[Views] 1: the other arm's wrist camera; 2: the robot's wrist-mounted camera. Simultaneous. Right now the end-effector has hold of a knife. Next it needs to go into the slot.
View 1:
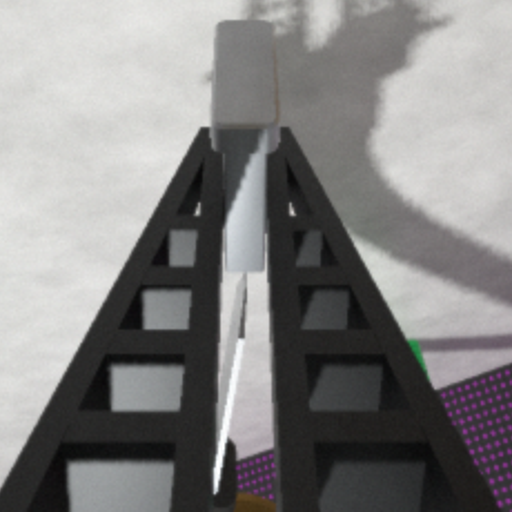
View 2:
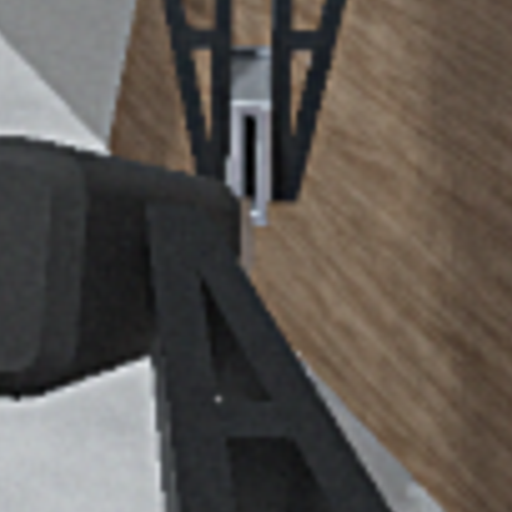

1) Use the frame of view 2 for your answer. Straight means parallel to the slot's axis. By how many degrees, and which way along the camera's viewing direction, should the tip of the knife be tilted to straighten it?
19° toward the camera
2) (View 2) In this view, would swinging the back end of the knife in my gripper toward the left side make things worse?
Yes
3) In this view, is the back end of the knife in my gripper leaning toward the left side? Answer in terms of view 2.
Yes
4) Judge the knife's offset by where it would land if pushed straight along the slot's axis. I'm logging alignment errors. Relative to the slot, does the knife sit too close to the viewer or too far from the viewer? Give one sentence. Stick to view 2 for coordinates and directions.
It sits too far from the viewer.
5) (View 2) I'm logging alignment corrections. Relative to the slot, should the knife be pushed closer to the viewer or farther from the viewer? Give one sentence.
It should be pushed closer to the viewer.
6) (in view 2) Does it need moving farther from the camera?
No.
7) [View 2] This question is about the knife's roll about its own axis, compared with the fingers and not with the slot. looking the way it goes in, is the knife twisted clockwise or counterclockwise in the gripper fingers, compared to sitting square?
clockwise
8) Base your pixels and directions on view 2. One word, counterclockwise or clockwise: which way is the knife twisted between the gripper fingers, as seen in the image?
clockwise
